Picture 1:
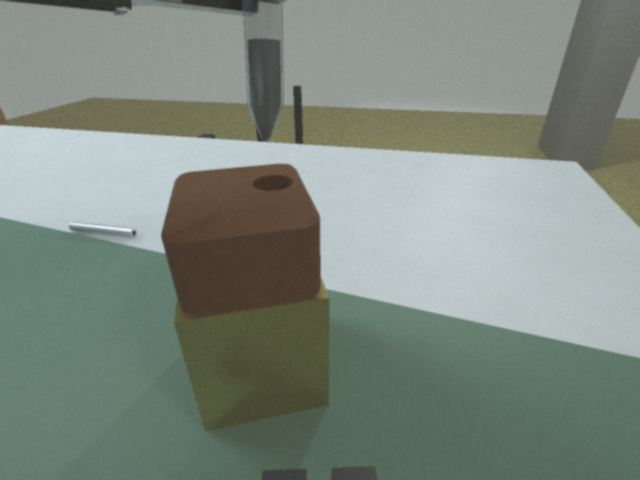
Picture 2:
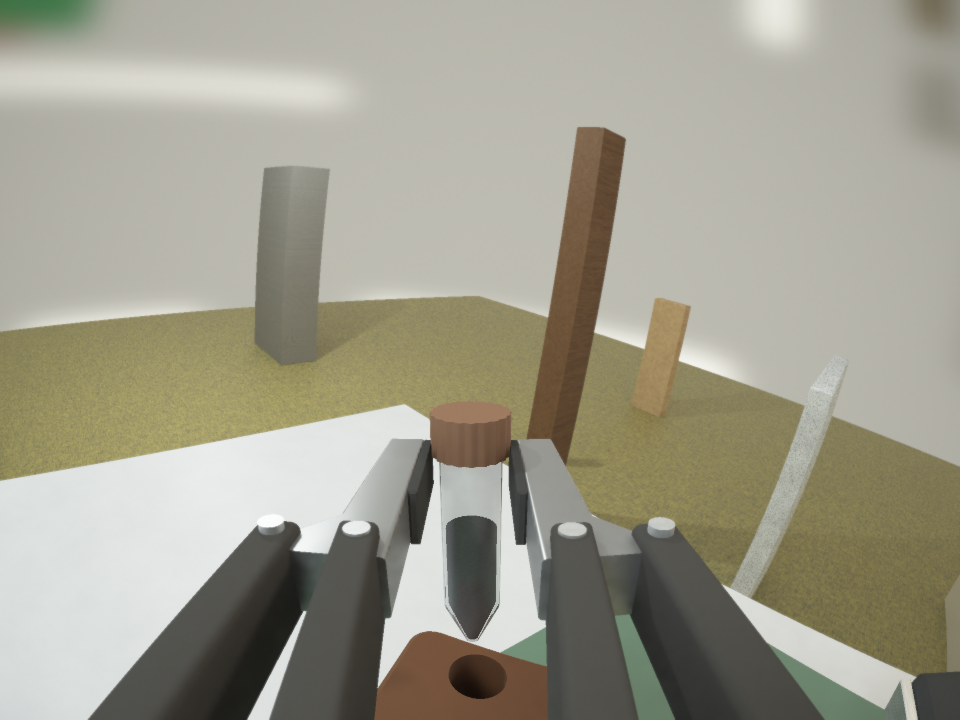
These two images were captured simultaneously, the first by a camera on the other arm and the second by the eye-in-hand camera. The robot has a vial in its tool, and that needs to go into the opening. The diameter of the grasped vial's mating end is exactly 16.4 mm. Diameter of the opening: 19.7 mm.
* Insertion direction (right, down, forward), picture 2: [-0.13, 0.95, 0.29]
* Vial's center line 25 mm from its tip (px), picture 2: (471, 574)
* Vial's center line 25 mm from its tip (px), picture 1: (265, 81)
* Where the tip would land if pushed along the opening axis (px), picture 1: (270, 179)
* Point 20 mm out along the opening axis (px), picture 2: (486, 639)
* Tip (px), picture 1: (266, 139)
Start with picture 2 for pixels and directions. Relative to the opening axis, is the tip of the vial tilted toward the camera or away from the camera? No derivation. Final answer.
Toward
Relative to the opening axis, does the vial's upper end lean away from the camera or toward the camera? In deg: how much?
5.7 degrees away
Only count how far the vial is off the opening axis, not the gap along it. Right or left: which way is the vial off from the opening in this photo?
It's off to the left.
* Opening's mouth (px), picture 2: (477, 676)
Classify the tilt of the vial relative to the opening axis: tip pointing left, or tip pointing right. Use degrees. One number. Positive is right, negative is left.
8.5
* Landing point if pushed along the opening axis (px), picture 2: (465, 673)
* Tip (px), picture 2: (472, 637)
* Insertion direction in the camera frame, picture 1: [0.02, 0.86, 0.52]
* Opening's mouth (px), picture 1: (272, 182)
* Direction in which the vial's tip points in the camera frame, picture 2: [0.00, 0.98, 0.18]
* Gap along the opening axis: 19.7 mm
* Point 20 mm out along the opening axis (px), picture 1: (269, 141)
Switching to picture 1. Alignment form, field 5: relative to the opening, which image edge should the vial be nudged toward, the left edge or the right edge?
Right edge
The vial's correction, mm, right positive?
1.2 mm
